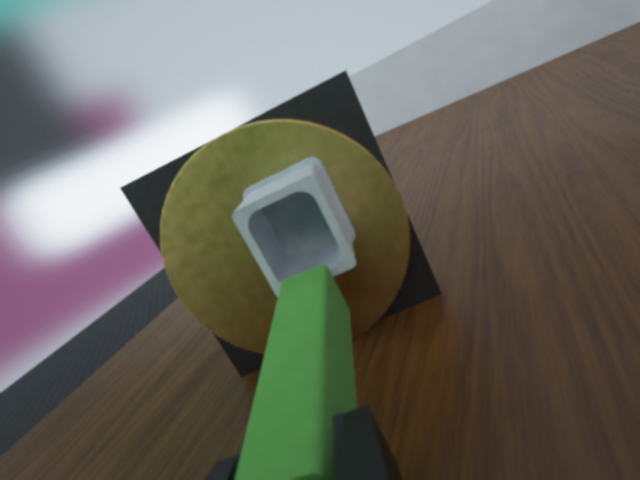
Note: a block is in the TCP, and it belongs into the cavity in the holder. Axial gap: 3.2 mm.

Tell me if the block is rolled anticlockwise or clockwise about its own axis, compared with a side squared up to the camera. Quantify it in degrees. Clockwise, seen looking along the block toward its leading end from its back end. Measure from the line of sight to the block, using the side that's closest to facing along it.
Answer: 28° anticlockwise
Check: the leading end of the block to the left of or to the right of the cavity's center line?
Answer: right
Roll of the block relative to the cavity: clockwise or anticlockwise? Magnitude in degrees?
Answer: 1° clockwise
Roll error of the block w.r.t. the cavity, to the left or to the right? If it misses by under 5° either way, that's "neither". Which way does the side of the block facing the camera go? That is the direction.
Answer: neither
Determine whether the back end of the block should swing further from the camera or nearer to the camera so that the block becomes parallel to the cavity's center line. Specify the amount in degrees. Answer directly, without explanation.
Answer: 4° nearer
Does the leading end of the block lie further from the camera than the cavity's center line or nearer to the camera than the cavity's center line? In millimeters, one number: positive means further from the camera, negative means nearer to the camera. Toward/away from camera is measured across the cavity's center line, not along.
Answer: 18.8
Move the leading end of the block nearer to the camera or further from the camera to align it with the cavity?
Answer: nearer
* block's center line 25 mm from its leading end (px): (312, 343)
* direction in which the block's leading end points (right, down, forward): [0.03, -0.39, 0.92]
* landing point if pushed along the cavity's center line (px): (316, 293)
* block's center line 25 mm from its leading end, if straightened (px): (314, 338)
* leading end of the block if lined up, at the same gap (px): (294, 243)
